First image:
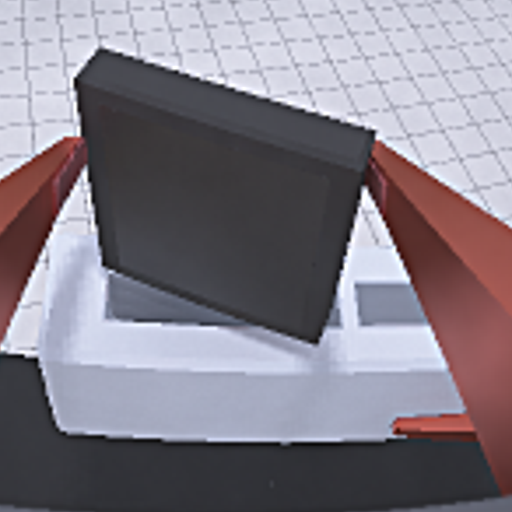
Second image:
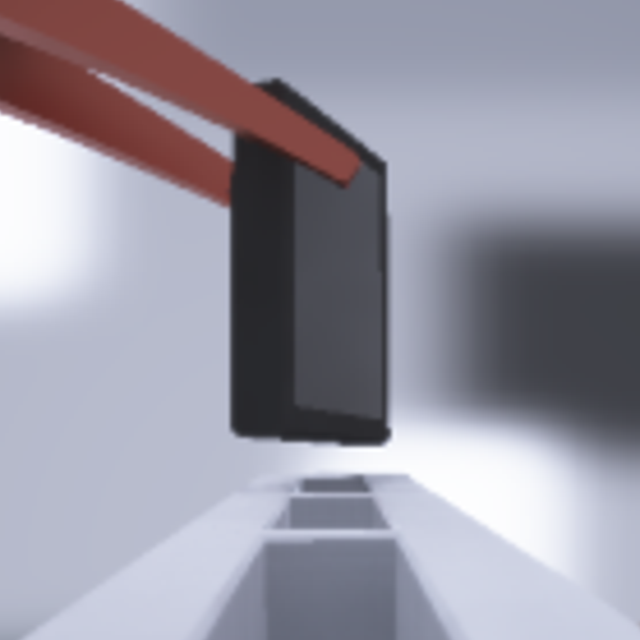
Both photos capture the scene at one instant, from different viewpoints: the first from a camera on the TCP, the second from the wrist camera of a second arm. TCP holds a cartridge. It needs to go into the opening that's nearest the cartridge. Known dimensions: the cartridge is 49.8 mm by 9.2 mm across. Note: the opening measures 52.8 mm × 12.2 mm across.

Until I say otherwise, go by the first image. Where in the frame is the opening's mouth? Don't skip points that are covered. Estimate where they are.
(224, 301)

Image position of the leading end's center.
(215, 293)

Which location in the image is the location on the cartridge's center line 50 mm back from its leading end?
(219, 141)

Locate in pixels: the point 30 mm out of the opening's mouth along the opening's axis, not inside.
(236, 225)

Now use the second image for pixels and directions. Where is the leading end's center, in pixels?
(319, 441)

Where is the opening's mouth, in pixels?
(332, 482)

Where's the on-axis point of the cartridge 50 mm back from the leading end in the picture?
(318, 172)

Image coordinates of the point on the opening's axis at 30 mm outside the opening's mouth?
(330, 313)

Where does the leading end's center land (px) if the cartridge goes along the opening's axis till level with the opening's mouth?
(320, 482)

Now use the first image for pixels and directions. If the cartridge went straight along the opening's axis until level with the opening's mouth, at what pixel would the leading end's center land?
(212, 309)

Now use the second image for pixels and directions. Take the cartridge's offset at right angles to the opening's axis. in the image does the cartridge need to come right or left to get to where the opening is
right

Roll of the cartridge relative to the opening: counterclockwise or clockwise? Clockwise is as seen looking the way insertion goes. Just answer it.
Clockwise

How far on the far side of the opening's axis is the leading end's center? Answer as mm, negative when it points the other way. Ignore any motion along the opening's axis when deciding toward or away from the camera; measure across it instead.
+3

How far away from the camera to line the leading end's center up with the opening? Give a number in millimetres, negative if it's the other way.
-3

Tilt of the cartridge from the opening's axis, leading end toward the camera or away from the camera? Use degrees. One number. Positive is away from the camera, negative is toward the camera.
-3

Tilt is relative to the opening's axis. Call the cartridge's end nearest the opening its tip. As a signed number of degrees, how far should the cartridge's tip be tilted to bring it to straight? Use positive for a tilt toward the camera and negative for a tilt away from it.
-3°

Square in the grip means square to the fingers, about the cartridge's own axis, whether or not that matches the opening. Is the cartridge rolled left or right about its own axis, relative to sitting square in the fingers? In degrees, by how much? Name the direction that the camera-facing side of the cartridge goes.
Left, 23 degrees

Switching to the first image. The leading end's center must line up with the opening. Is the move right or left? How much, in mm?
Right, 2 mm

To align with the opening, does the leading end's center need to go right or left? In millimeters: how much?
Right, 2 mm
